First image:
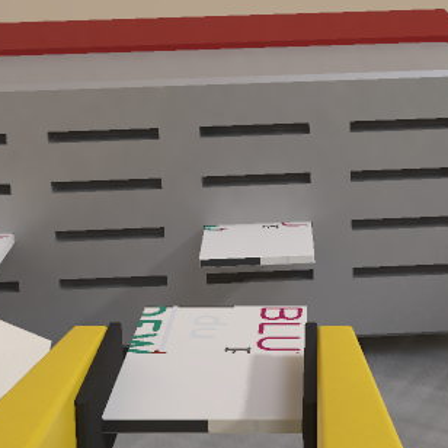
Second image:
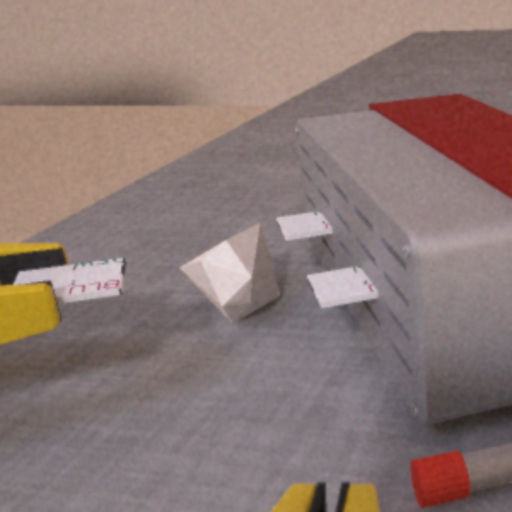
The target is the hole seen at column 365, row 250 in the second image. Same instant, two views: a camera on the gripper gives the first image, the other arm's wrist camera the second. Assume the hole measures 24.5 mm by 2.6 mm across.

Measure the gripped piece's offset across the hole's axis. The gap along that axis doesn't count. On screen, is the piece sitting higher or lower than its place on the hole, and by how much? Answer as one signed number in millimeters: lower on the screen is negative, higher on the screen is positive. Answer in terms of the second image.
+5.0 mm
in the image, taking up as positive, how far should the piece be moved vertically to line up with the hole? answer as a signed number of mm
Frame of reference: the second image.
-5.0 mm
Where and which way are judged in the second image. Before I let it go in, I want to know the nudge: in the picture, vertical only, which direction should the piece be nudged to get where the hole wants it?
Down
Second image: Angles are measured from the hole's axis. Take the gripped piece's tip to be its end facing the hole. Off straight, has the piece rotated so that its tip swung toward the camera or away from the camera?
Toward the camera
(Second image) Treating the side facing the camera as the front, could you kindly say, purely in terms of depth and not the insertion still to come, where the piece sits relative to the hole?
Behind it
